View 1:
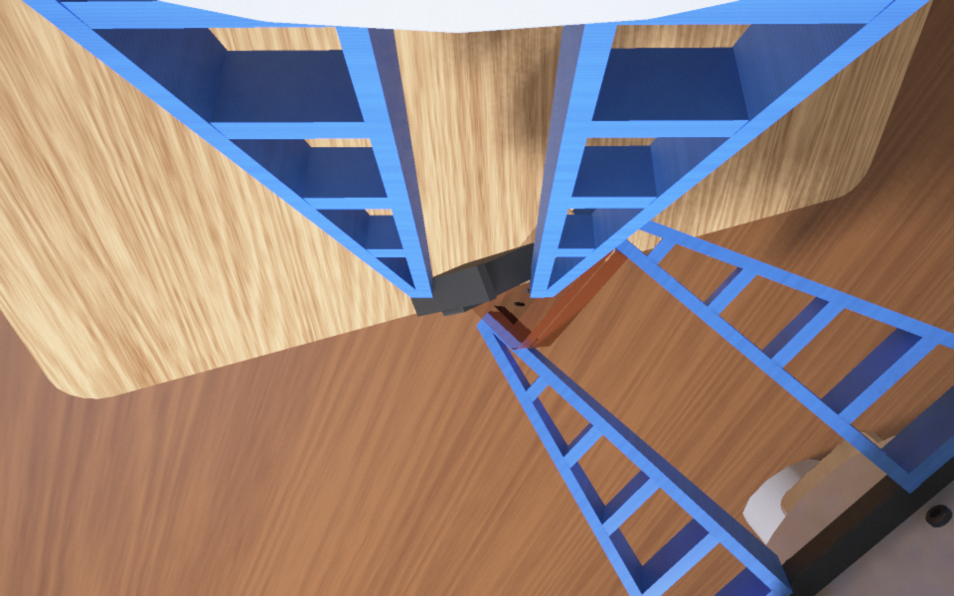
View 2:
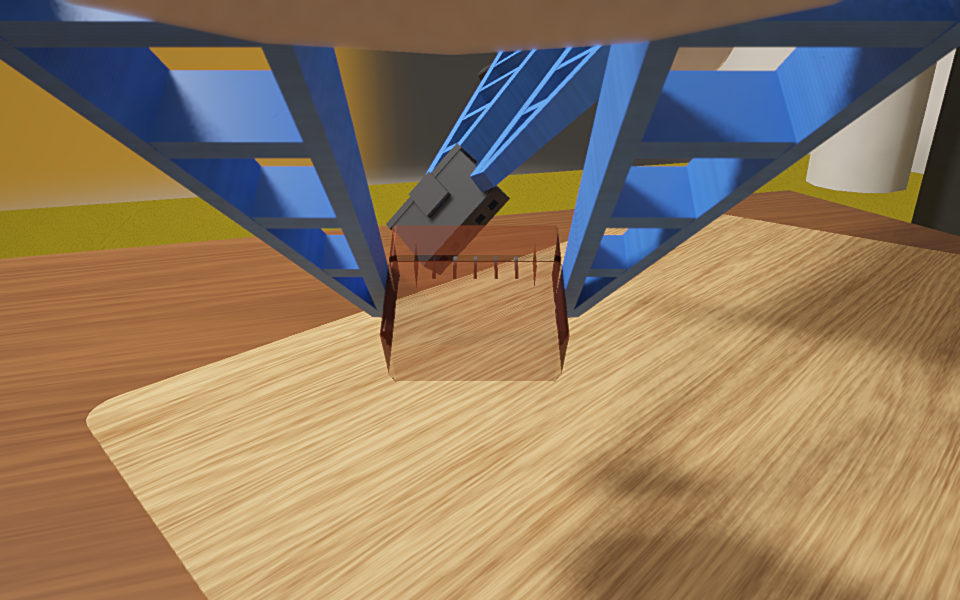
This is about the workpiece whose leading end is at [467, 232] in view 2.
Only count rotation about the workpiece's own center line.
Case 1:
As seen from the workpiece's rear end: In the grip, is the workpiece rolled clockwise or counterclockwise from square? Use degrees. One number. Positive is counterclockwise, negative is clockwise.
29.0
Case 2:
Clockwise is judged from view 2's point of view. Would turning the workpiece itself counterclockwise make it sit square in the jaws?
Yes
